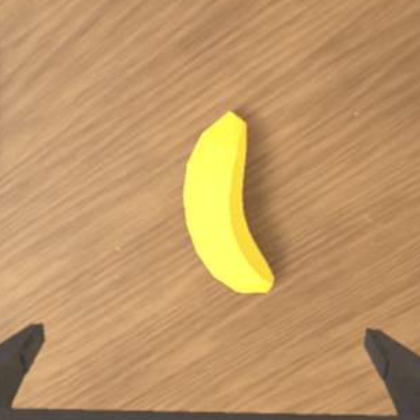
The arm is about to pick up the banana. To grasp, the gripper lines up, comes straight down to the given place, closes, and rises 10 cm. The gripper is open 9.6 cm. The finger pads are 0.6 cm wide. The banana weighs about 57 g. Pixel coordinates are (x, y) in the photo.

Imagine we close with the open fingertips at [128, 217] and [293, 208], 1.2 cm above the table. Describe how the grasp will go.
It's held firmly, and lifts cleanly.
